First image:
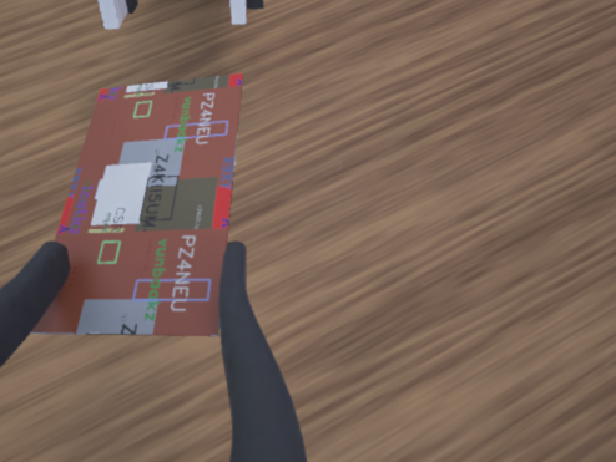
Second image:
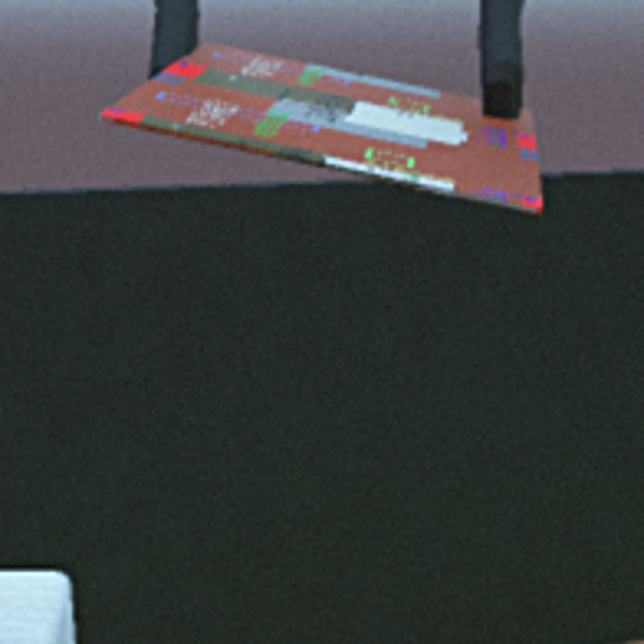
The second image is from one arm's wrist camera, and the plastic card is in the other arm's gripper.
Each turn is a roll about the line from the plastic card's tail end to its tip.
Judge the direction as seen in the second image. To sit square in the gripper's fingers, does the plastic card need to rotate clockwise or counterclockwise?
counterclockwise

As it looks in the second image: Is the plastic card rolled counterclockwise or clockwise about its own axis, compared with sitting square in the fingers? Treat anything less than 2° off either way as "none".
clockwise

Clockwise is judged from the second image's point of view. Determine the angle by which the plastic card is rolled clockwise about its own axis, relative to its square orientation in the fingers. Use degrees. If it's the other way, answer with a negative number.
12
